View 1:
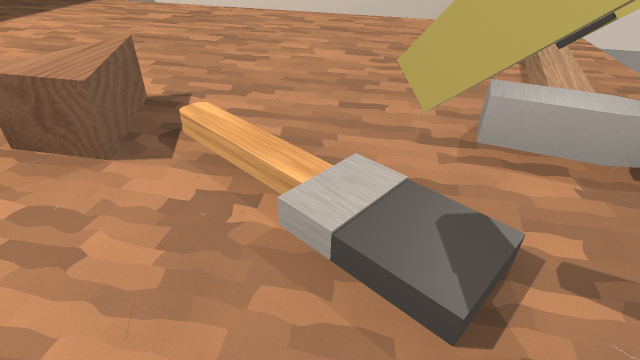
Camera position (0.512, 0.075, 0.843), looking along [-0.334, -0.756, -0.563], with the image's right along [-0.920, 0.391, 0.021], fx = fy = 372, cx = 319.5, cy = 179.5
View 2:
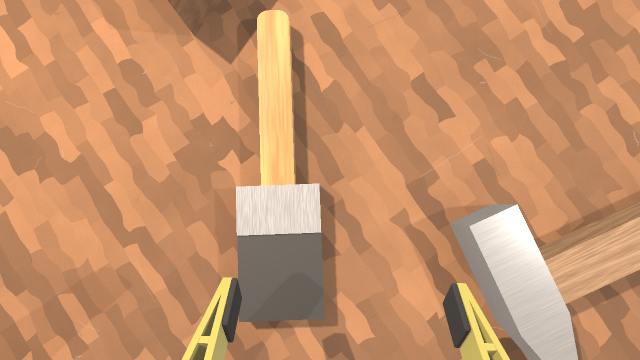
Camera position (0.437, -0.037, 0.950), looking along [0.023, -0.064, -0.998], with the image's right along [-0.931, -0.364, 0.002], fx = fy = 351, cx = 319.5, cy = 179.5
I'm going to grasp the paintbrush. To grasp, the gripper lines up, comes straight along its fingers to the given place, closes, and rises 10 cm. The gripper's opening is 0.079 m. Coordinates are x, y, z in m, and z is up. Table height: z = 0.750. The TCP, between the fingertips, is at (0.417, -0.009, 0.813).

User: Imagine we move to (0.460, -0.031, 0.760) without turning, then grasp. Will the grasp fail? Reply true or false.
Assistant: false
